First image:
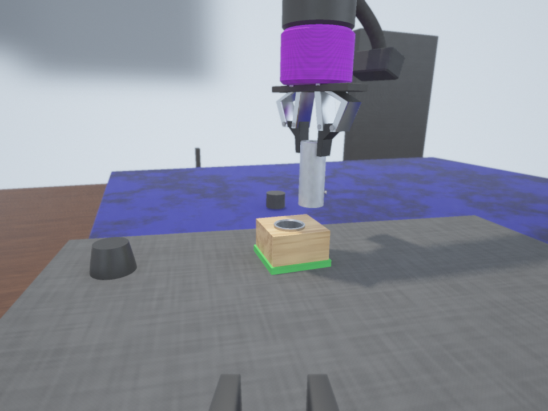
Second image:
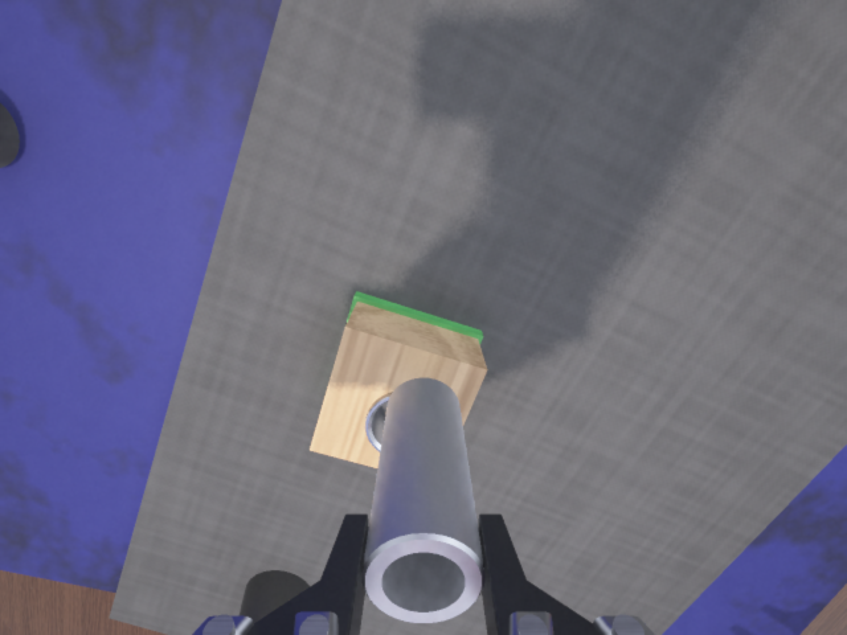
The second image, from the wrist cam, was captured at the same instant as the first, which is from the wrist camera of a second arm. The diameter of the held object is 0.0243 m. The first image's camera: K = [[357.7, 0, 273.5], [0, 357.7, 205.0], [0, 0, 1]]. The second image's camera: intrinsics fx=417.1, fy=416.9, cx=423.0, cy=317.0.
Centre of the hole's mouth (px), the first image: (289, 223)

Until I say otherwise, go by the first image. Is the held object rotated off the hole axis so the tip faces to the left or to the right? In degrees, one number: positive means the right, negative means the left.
0
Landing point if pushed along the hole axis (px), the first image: (310, 222)

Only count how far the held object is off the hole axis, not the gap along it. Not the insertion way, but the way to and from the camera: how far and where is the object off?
8 mm too far from the camera

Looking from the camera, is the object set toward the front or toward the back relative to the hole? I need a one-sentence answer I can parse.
It is set toward the back.
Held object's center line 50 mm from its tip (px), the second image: (423, 536)
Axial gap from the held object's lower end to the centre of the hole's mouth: 18 mm
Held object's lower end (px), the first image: (310, 204)
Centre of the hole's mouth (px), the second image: (403, 428)
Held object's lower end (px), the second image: (423, 410)
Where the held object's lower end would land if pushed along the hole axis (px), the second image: (423, 383)
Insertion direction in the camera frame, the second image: [0.00, -0.35, 0.94]
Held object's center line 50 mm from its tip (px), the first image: (313, 152)

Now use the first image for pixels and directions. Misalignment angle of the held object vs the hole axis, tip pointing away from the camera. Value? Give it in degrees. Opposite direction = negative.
0
